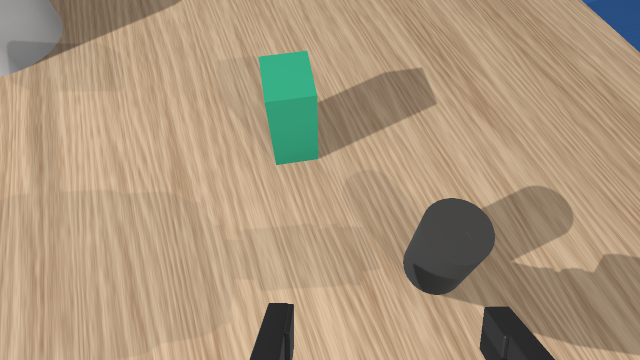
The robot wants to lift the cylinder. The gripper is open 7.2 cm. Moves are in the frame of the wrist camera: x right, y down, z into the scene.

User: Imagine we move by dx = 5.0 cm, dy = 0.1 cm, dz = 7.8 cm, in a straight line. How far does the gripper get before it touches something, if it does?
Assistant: About 7.6 cm
